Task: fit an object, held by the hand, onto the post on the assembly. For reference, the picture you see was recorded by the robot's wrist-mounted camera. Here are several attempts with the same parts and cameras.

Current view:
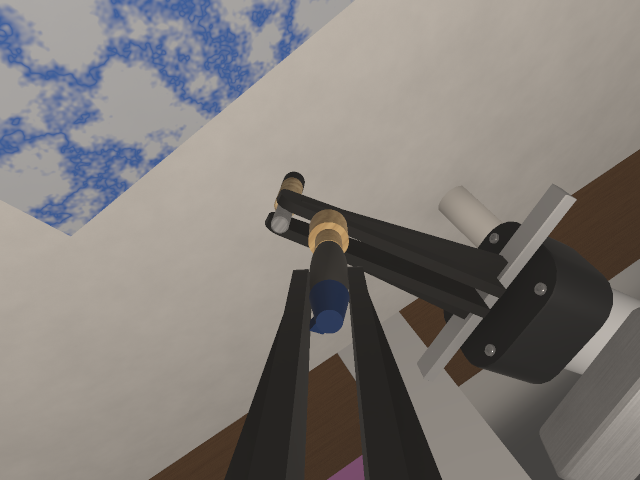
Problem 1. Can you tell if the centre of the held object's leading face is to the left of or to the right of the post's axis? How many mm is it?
16.2 mm right
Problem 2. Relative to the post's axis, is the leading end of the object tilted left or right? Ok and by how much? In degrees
1.4 degrees left
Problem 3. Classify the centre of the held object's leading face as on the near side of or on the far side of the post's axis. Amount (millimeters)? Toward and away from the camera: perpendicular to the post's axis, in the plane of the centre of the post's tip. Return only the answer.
4.5 mm to the near side
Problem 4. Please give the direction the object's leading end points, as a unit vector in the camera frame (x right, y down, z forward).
[0.01, -0.36, 0.93]

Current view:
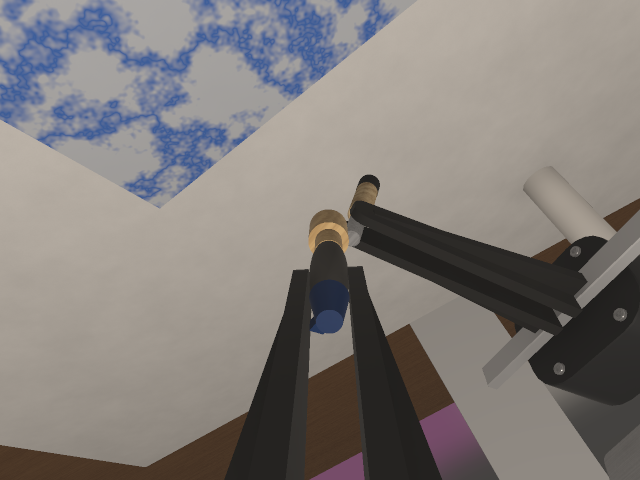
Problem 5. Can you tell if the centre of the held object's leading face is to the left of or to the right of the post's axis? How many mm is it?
8.8 mm left
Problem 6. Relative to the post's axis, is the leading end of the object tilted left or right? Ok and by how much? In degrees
8.5 degrees left
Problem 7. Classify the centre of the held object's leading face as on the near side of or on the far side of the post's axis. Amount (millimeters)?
5.4 mm to the near side
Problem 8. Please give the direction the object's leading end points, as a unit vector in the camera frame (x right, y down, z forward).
[0.01, -0.36, 0.93]

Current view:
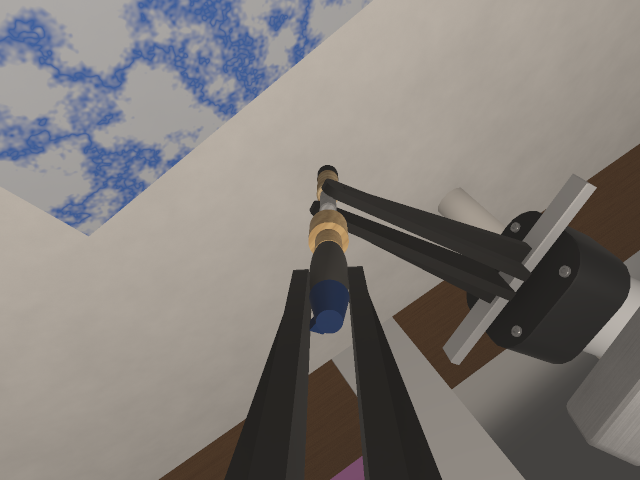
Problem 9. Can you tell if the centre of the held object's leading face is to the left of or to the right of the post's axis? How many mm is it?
0.0 mm
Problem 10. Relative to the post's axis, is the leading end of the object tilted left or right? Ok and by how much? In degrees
0.0 degrees
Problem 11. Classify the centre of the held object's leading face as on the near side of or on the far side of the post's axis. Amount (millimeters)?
0.0 mm
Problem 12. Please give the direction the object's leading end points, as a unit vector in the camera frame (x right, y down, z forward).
[0.01, -0.36, 0.93]

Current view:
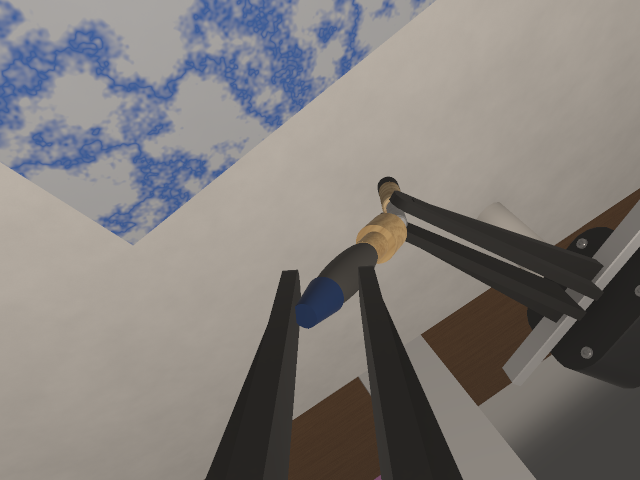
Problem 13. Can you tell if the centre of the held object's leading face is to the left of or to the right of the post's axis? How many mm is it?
4.0 mm left
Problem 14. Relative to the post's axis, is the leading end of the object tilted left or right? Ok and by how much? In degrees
20.5 degrees right
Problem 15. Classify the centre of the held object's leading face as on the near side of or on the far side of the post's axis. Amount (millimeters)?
3.2 mm to the near side
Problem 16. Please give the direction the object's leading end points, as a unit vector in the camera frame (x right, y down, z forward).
[0.41, -0.32, 0.85]

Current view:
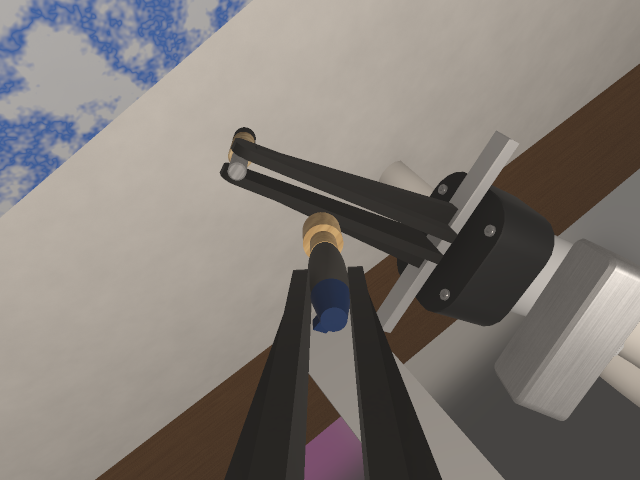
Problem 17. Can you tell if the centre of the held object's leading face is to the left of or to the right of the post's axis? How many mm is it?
27.2 mm right
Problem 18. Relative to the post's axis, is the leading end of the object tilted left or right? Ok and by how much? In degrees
2.7 degrees right
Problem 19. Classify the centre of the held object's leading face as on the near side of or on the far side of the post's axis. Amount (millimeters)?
18.0 mm to the far side
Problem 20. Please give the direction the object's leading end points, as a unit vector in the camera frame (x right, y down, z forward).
[-0.04, -0.33, 0.94]

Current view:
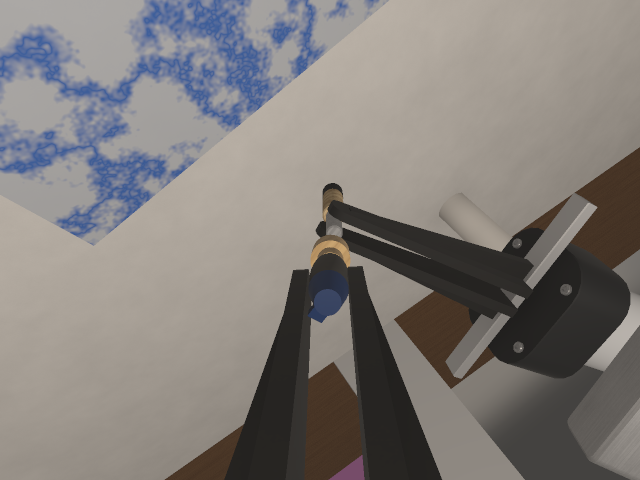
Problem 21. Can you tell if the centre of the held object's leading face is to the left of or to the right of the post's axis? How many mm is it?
1.5 mm left
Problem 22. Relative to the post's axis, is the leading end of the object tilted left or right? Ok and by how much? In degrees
0.7 degrees right
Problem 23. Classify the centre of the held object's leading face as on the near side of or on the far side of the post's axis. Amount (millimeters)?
0.1 mm to the near side
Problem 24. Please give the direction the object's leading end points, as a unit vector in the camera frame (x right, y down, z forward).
[0.03, -0.15, 0.99]

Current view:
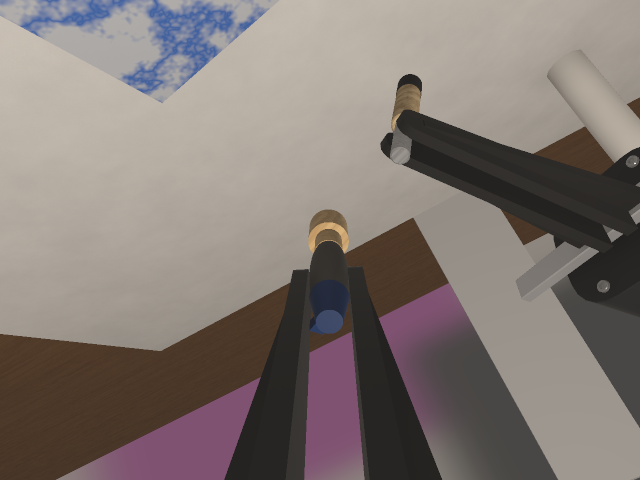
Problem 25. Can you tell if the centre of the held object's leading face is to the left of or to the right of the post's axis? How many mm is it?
17.5 mm left
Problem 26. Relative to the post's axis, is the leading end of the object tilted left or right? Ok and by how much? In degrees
7.2 degrees left
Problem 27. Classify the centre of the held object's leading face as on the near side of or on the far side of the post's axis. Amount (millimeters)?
25.7 mm to the far side
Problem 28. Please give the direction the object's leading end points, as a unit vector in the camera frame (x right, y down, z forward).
[0.01, -0.36, 0.93]

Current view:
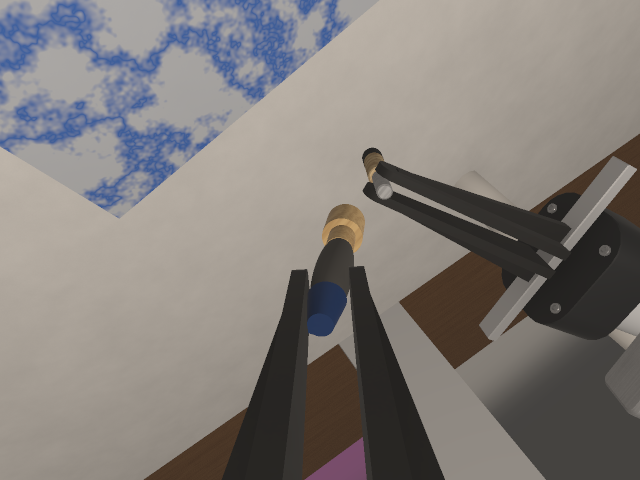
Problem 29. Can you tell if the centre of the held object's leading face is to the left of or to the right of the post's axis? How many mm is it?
15.7 mm left
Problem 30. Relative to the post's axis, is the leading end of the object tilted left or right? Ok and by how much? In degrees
7.4 degrees right
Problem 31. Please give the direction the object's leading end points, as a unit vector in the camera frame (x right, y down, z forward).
[0.14, -0.40, 0.91]
